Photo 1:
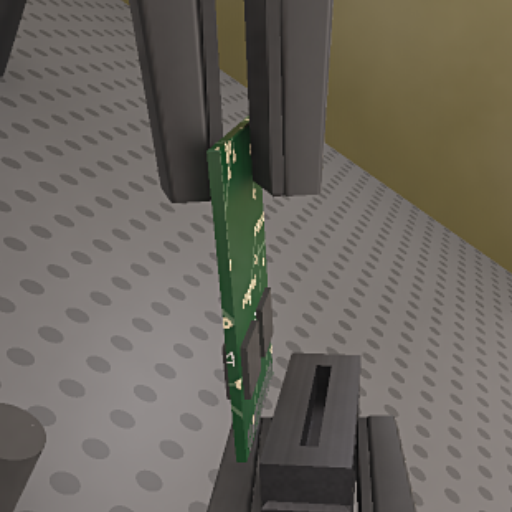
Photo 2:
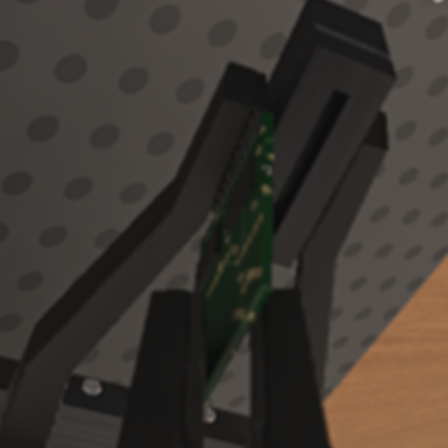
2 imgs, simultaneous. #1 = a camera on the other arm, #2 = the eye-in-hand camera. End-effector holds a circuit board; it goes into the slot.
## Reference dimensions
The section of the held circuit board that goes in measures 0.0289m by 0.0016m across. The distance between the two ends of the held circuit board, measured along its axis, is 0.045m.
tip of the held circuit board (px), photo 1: (256, 414)
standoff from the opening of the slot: 1 mm
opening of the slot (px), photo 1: (317, 401)

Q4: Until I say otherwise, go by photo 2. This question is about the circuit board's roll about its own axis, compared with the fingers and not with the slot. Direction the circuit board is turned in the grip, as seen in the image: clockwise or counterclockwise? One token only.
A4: clockwise

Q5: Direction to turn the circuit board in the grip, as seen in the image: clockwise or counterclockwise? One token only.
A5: counterclockwise
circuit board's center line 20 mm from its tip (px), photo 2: (231, 250)
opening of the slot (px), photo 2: (302, 166)
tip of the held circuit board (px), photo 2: (235, 180)
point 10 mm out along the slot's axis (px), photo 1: (317, 350)
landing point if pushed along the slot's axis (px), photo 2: (235, 178)
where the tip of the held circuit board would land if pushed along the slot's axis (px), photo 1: (256, 417)
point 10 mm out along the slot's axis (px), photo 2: (306, 198)
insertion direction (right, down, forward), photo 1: [-0.01, 0.87, 0.49]
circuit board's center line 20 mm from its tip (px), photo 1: (248, 303)

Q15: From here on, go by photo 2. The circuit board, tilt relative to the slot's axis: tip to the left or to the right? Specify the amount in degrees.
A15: right, 2°

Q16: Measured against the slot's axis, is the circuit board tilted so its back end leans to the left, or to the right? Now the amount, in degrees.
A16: left, 2°

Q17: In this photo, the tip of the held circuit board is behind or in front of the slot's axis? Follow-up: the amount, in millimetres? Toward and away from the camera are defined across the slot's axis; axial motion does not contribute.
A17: behind, 2 mm

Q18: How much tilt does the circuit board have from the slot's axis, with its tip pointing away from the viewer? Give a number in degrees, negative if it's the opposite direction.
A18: -1

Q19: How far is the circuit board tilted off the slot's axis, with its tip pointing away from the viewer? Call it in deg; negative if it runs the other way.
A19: -1

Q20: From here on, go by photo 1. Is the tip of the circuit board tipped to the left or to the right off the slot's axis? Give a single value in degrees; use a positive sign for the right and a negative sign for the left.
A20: 1
